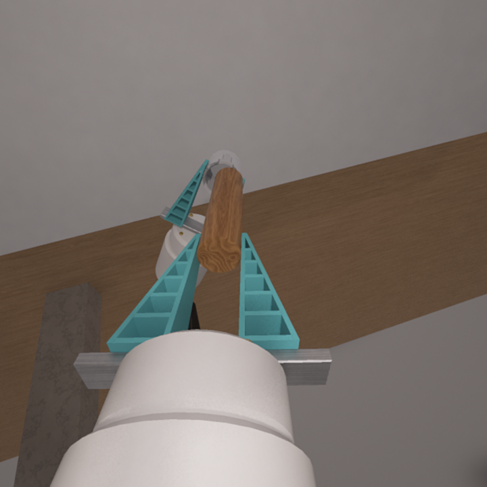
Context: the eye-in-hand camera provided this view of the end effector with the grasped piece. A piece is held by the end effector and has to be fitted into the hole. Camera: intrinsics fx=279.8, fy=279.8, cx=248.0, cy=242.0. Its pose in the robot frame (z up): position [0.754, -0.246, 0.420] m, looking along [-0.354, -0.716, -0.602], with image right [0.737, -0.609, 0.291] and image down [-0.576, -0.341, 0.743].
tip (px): (228, 181)
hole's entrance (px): (221, 180)
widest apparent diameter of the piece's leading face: 28 px
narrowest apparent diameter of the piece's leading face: 26 px
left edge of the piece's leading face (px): (215, 177)
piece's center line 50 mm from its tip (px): (226, 202)
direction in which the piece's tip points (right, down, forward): [-0.01, -0.55, 0.83]
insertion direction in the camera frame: [0.00, -0.52, 0.85]
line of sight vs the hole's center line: 20°
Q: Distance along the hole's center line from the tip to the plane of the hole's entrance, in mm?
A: Unclear at this size: roughly 0 to 19 mm. A closer look would settle it.
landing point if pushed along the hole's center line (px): (229, 177)
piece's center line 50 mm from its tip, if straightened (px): (225, 200)
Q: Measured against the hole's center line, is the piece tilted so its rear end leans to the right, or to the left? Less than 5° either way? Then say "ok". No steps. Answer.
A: ok
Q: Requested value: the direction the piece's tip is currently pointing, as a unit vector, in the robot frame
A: [0.02, -0.40, -0.92]
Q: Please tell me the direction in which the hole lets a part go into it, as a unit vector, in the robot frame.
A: [0.00, -0.43, -0.90]
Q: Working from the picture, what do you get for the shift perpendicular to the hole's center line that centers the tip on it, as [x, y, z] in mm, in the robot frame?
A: [-8.7, 2.9, -1.4]
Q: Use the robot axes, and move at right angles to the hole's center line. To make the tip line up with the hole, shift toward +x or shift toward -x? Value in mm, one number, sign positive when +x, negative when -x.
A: -8.7
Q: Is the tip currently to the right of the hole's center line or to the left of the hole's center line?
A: right
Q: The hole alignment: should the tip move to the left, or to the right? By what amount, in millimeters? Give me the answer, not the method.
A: left, 7.5 mm
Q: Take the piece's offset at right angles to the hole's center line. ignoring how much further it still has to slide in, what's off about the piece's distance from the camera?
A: it's too close
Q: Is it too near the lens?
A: Yes
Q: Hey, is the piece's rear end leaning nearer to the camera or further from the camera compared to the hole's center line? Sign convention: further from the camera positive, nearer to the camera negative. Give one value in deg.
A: 2
